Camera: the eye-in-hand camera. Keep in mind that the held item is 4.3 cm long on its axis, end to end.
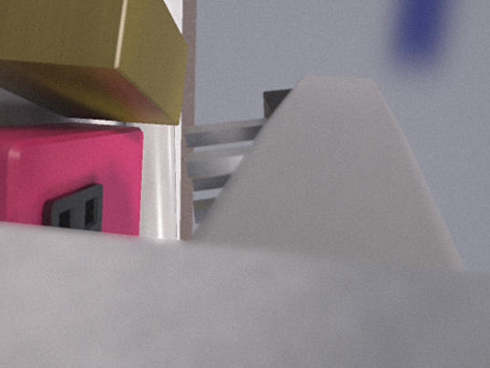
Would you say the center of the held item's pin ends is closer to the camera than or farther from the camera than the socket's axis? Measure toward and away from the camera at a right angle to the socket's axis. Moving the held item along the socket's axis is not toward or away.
Closer
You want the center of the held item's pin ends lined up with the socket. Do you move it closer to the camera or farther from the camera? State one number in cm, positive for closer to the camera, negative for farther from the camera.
-0.65
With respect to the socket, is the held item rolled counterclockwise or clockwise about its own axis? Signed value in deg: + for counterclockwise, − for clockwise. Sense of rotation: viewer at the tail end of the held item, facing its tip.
25
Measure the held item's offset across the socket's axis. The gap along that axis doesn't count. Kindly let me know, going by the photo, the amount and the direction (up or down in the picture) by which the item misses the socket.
Up, 18.2 mm
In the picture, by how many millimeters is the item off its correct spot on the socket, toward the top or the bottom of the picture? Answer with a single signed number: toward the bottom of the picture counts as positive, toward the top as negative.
-18.2 mm
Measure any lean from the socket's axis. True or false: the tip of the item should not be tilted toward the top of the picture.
False
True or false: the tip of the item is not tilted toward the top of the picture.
True
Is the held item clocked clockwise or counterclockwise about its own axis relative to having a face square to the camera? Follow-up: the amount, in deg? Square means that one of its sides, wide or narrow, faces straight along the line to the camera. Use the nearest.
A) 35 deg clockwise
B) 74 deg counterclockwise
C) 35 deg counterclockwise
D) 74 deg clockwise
C
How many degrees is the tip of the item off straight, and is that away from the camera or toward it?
7°, toward the camera
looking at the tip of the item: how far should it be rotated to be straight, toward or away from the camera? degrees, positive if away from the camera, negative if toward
+7°
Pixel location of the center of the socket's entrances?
[78, 269]
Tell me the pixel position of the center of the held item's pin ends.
[193, 196]
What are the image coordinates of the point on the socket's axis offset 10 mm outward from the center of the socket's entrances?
[121, 272]
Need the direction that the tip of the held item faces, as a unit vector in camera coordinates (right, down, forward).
[-0.97, 0.12, -0.19]
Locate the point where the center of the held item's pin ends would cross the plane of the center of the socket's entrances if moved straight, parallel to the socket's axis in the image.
[79, 188]
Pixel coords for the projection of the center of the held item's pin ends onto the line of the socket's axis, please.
[189, 276]
